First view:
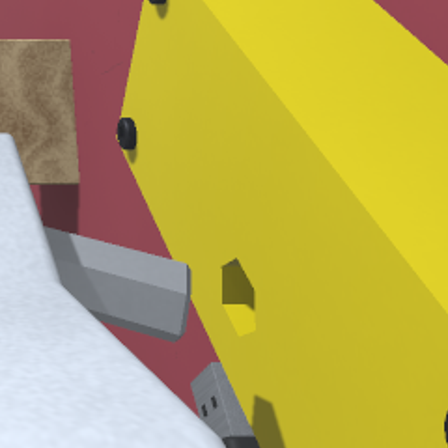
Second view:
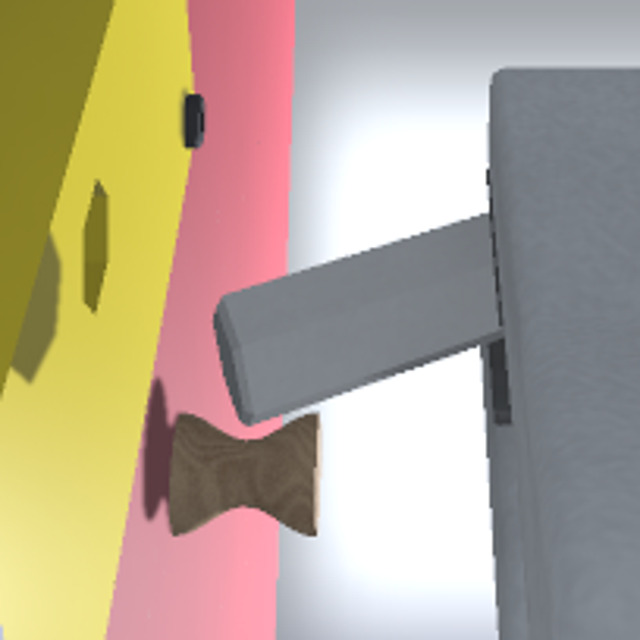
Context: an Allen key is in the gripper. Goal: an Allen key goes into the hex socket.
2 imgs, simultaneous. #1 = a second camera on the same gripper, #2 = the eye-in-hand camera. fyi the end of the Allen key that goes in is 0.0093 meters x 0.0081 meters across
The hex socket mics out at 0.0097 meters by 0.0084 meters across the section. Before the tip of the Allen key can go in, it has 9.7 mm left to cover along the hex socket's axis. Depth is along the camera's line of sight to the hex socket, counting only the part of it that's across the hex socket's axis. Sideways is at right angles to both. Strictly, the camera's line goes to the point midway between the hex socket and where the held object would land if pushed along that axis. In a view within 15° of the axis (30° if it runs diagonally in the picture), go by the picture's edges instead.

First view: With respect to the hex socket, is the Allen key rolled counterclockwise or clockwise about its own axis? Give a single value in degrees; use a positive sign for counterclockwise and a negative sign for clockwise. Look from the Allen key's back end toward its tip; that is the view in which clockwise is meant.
0
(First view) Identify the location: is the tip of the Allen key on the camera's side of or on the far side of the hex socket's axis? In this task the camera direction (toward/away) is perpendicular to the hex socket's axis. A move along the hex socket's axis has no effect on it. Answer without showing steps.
camera's side
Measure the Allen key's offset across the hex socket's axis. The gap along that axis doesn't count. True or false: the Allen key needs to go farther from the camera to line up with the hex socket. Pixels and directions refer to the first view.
True
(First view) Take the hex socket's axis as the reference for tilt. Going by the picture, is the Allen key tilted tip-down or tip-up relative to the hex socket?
tip-down
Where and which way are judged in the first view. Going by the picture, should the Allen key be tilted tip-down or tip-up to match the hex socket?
tip-up
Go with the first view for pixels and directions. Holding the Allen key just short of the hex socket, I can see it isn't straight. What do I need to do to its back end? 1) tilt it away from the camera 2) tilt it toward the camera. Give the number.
2
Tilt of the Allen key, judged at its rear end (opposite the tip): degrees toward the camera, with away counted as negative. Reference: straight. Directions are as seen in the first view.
-15°
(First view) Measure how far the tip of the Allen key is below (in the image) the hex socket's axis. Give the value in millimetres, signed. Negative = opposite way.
1
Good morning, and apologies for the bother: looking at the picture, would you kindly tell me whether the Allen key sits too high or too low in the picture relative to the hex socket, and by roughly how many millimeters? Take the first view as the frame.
Too low, by 1 mm
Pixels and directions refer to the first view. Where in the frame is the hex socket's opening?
(237, 297)
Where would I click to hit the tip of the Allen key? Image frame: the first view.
(185, 304)
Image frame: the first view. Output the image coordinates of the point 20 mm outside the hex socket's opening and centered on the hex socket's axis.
(78, 297)
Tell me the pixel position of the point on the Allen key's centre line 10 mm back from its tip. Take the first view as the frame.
(96, 280)
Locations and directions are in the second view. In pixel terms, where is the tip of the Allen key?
(227, 363)
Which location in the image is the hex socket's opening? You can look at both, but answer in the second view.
(96, 246)
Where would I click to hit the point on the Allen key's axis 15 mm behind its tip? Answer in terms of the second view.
(425, 298)
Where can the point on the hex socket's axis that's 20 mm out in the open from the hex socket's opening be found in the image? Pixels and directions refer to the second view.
(375, 246)
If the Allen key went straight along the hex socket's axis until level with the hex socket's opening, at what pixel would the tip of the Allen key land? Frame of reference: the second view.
(88, 363)
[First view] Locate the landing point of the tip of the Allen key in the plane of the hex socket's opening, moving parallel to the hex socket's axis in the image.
(268, 304)
